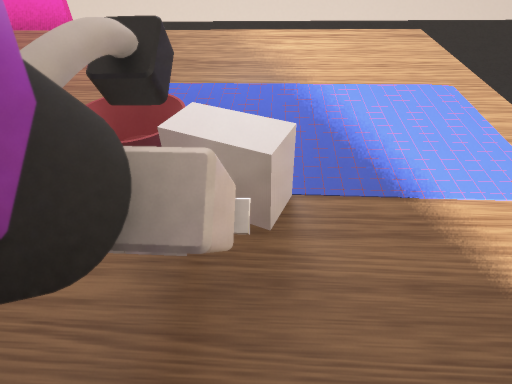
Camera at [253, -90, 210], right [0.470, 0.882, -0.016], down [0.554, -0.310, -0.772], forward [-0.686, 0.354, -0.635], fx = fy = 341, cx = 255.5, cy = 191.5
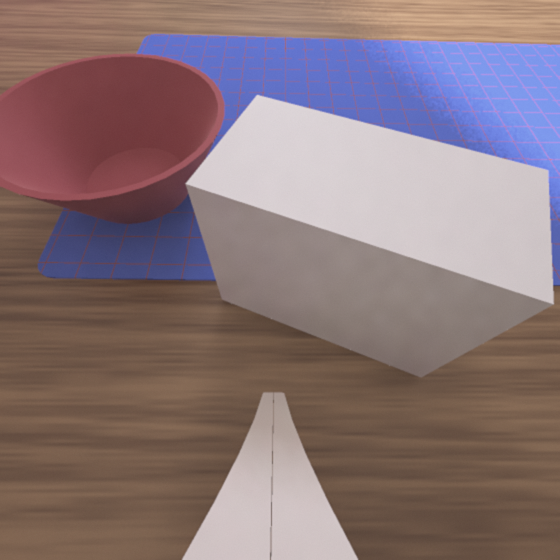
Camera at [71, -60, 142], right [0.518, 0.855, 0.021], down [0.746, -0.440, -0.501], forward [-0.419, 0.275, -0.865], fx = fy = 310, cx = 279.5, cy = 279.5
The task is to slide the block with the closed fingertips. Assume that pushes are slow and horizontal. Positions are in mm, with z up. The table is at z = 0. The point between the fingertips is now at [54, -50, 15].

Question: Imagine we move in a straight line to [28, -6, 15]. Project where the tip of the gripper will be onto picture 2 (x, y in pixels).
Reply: [326, 296]

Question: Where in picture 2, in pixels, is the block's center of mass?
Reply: [347, 249]

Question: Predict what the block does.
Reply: It slides along with almost no turn.

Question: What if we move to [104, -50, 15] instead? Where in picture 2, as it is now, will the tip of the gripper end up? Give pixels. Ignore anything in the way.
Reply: [352, 542]

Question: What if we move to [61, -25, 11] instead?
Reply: [333, 383]

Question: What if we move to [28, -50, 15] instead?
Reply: [241, 343]
